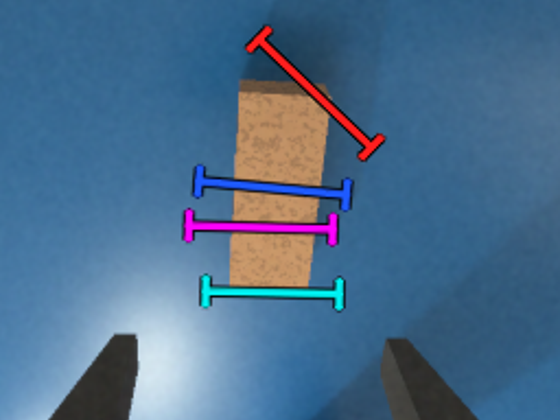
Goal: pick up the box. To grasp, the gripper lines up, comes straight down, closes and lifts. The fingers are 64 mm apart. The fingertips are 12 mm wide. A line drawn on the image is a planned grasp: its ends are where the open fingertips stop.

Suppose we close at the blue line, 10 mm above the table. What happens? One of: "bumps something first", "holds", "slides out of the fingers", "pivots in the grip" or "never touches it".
holds
